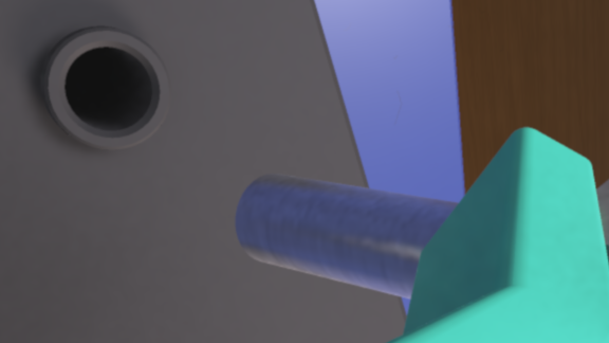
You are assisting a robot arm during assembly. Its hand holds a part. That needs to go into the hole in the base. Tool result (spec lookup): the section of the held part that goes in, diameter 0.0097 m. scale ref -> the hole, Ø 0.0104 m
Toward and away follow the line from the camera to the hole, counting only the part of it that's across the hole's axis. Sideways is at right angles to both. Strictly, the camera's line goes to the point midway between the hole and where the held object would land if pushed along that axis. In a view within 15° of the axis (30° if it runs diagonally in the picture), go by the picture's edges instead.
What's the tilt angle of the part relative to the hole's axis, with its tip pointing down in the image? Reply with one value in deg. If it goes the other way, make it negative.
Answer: 11

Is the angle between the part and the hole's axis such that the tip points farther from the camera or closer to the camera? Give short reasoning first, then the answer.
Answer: If it were straight, the part would be seen about 24° from end-on
It's seen about 40° from end-on
Its rear end leans 40 - 24 = 16° farther from the camera, so its tip points closer to the camera
Answer: closer

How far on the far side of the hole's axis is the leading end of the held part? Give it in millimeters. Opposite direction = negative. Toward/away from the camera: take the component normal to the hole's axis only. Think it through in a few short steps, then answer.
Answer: Tip at (271, 218), hole at (110, 89)
Gap along the axis ≈ 28.9 mm
Pushed straight in, it lands at (194, 172)
Its miss has a component of 112.6 px farther from the camera
Scale that way ≈ 8.03 px/mm
Offset = 112.6 / 8.03 = 14.0 mm
Answer: 14.0

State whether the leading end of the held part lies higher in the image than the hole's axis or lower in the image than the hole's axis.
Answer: lower

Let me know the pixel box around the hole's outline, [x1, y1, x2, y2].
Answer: [65, 47, 153, 131]

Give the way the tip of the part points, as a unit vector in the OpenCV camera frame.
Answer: [-0.79, -0.18, 0.59]
